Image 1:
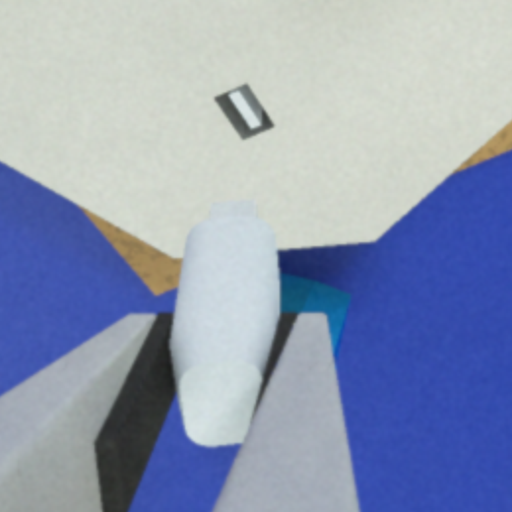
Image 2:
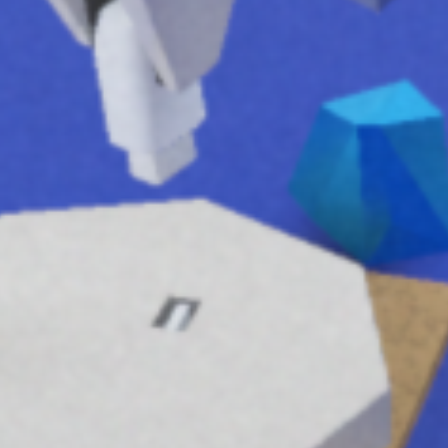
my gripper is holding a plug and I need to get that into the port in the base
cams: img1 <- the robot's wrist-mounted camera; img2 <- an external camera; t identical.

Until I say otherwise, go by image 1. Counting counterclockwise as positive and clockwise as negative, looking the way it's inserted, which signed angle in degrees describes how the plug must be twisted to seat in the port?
25°
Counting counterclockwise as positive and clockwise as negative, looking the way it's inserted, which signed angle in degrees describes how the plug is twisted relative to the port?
-25°
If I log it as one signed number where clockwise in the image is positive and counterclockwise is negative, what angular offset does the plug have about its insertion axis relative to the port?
25°
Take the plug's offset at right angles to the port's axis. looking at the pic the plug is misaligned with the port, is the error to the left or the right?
to the right
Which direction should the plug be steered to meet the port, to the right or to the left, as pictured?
It should be steered to the left.
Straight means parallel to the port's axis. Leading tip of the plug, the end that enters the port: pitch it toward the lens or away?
Toward the lens
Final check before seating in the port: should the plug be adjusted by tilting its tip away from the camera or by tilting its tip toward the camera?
It should be adjusted by tilting its tip 6° toward the camera.
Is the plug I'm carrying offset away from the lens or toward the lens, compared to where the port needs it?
It's offset toward the lens.
